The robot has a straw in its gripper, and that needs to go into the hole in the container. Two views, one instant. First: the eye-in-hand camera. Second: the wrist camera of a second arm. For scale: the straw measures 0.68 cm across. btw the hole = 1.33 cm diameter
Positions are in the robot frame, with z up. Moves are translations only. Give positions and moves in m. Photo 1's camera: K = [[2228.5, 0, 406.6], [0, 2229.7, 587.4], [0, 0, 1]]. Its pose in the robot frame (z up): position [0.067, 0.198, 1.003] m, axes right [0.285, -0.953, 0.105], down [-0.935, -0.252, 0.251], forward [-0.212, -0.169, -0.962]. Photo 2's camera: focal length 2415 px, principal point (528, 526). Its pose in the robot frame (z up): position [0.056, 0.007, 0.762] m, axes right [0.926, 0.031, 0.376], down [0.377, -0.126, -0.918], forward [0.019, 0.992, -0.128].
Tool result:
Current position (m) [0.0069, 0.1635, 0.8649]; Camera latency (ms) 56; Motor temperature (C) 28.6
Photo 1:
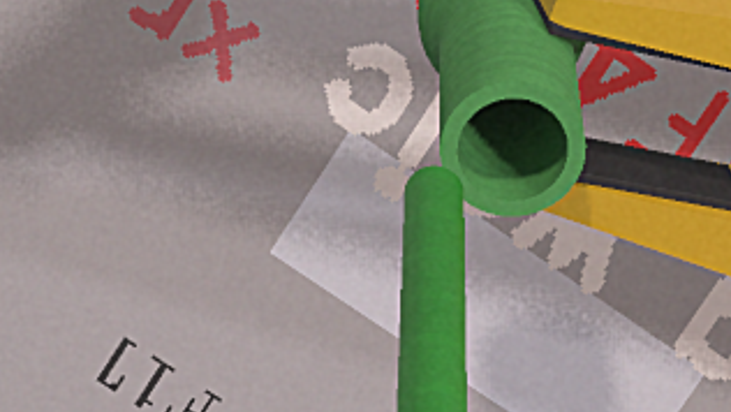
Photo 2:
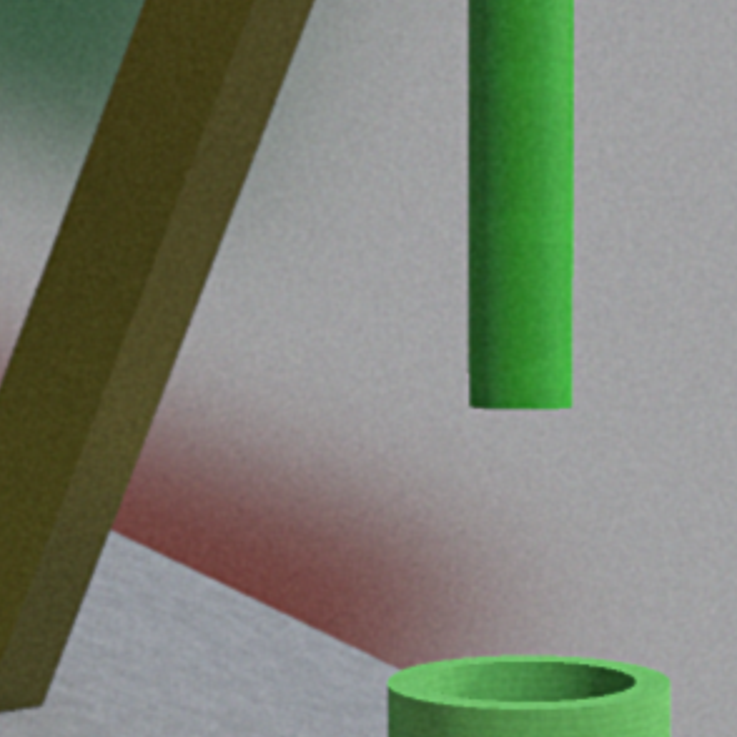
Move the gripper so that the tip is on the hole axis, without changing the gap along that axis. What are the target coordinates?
[0.0077, 0.1538, 0.8652]

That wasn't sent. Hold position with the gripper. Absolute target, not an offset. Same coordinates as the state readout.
[0.0069, 0.1635, 0.8649]
